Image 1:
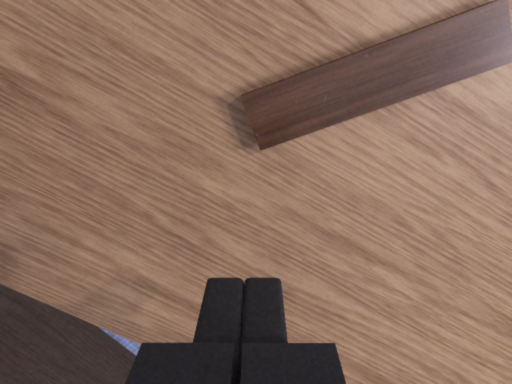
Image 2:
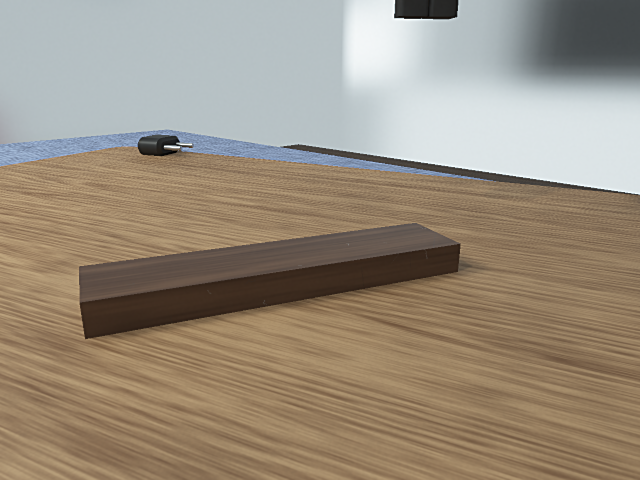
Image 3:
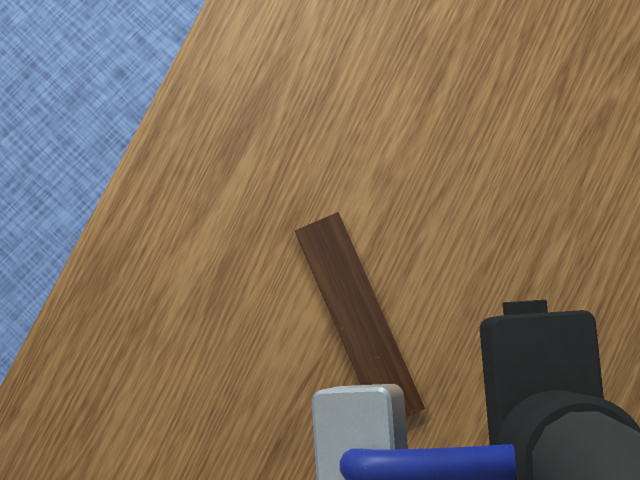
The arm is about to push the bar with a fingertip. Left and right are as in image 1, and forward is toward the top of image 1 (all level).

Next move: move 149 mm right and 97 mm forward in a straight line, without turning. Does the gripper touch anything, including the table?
No.
